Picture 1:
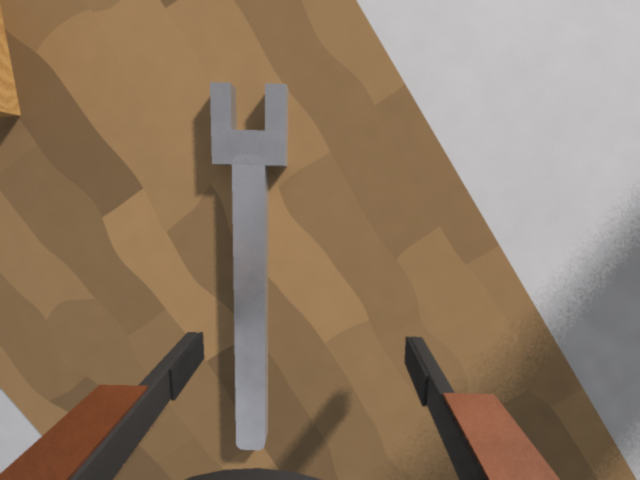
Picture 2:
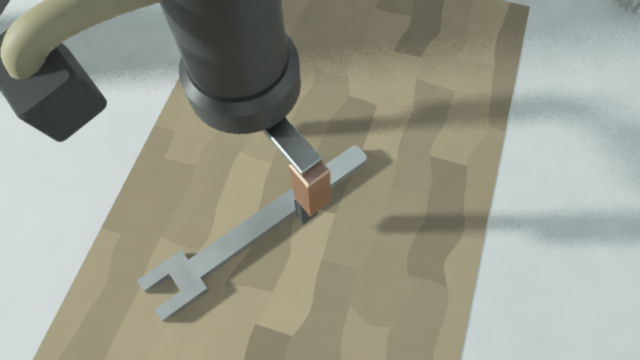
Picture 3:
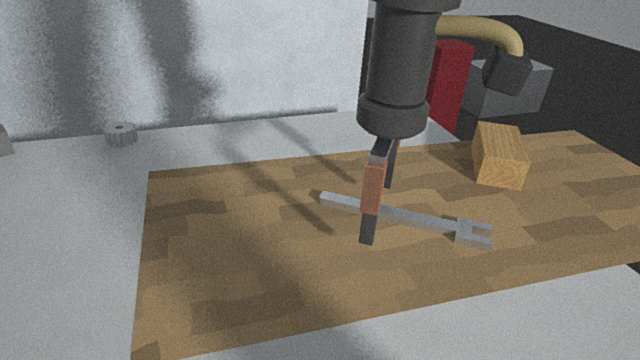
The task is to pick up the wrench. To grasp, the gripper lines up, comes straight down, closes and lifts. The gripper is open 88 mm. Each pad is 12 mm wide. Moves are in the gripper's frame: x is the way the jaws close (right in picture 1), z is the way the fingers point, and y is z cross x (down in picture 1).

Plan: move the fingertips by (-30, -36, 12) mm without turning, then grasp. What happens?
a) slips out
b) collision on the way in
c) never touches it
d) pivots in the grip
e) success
c

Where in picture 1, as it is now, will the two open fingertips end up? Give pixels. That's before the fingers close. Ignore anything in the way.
(144, 257) and (336, 260)
